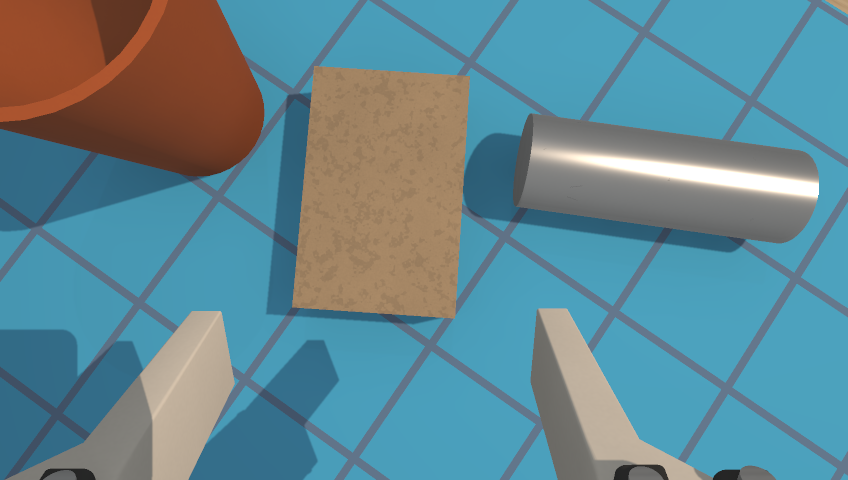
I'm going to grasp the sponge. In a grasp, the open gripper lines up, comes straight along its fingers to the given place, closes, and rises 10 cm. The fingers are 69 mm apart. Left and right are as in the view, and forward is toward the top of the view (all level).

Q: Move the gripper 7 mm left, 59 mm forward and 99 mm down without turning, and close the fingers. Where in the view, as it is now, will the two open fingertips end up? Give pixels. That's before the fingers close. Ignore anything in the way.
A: (301, 183) and (466, 181)

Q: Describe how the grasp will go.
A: It's held firmly, and lifts cleanly.

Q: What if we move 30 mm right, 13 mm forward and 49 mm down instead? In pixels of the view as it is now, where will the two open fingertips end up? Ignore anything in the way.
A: (379, 291) and (596, 290)

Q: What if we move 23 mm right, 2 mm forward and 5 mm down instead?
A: (334, 339) and (628, 337)

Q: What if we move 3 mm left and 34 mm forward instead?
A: (221, 198) and (518, 196)

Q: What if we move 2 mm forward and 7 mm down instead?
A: (237, 336) and (526, 334)
